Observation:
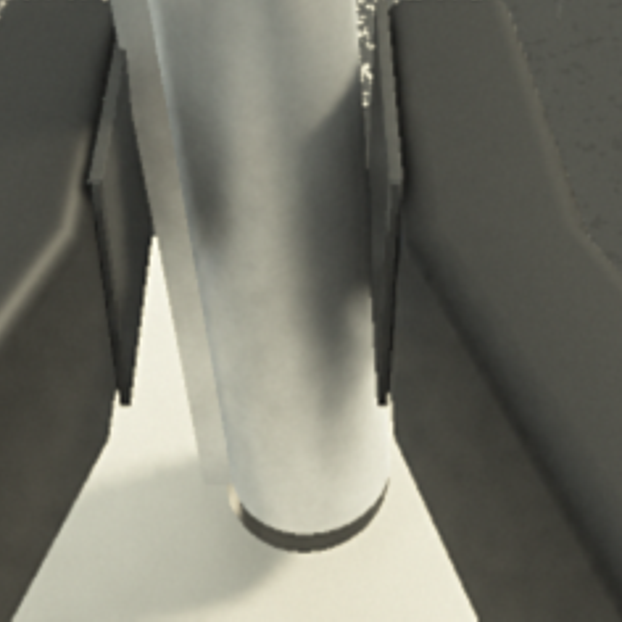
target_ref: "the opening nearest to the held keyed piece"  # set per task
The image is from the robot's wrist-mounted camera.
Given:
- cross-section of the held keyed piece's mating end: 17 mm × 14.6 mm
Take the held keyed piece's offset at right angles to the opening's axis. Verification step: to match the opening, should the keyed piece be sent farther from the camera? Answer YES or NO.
YES
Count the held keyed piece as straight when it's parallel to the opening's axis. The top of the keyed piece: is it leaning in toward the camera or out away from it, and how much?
Out away from the camera, 10 degrees
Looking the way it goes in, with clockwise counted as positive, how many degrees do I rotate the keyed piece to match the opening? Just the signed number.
+33
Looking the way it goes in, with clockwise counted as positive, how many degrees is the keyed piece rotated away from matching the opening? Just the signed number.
-33
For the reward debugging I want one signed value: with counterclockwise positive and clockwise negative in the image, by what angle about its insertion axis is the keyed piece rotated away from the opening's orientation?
33°
